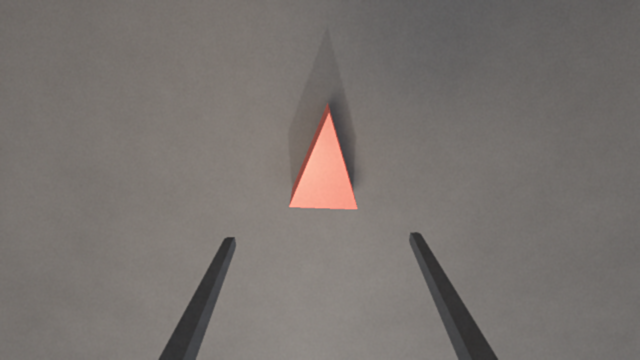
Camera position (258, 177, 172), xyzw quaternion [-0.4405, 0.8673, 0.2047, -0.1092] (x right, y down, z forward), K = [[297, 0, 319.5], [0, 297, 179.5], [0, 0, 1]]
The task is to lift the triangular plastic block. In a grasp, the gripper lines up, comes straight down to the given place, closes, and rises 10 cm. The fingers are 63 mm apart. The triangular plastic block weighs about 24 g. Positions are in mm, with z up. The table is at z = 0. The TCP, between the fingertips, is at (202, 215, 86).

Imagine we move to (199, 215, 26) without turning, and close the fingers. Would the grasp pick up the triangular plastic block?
No
